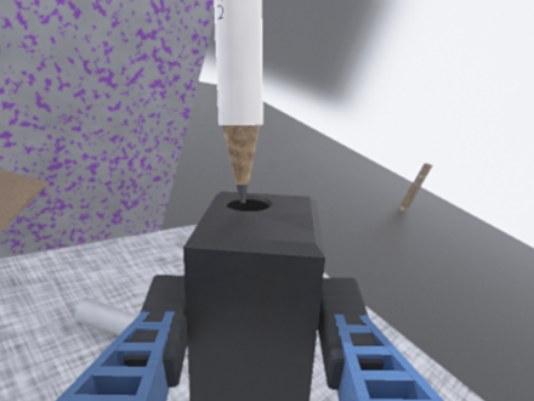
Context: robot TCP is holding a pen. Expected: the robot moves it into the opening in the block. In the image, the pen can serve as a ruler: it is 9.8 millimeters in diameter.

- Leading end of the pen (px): [242, 202]
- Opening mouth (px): [248, 202]
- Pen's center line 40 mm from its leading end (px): [238, 14]
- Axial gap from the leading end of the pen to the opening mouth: 1.8 mm
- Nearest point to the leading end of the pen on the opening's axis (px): [248, 195]
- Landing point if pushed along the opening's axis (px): [242, 209]
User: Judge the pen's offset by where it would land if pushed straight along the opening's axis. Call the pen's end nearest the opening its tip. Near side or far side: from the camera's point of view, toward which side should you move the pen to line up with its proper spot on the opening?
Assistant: Far side
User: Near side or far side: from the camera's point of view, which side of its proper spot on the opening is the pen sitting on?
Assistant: Near side
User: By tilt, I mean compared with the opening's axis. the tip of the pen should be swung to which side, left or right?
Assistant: left
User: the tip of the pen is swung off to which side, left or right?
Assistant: right
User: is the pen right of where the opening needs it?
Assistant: no
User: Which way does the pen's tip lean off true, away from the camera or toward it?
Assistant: Toward
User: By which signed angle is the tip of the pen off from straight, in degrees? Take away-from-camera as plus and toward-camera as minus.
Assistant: -7°
